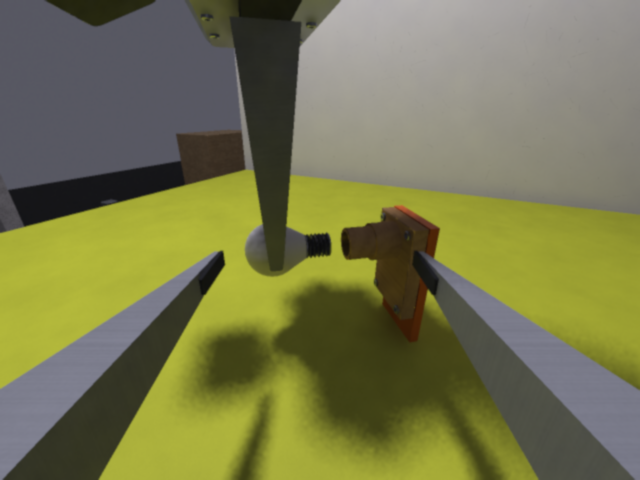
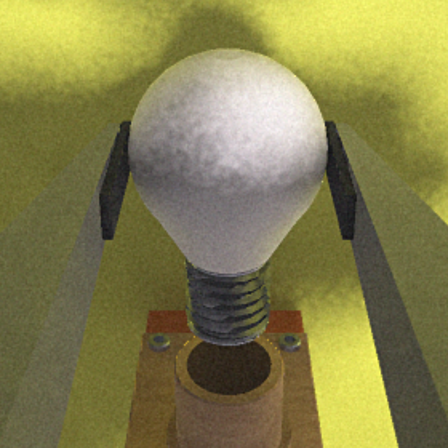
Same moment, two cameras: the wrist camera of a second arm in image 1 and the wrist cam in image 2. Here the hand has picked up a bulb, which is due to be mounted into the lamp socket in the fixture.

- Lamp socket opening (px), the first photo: (345,243)

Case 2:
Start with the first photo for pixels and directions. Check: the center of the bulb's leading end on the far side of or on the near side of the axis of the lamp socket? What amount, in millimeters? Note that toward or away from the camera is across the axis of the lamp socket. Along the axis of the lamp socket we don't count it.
1 mm to the near side

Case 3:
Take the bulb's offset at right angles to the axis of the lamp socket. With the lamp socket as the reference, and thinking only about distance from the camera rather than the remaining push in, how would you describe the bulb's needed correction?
Further from the camera
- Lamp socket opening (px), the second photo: (229,363)

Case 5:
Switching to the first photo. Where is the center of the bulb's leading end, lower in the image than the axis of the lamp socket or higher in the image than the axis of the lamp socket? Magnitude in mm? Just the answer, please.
1 mm higher

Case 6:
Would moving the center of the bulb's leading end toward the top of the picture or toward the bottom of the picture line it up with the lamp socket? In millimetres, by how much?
1 mm down
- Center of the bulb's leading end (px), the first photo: (328,244)
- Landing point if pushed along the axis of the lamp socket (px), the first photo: (345,242)
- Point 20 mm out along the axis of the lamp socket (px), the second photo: (229,283)
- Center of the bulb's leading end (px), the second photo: (227,319)
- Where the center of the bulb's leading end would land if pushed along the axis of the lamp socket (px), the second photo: (227,367)
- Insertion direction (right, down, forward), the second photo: [0.00, 0.92, 0.38]
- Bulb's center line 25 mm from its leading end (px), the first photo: (292,247)
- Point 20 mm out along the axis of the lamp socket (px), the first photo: (317,246)

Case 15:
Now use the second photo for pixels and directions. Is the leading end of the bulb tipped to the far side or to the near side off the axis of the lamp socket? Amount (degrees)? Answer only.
0.0 deg
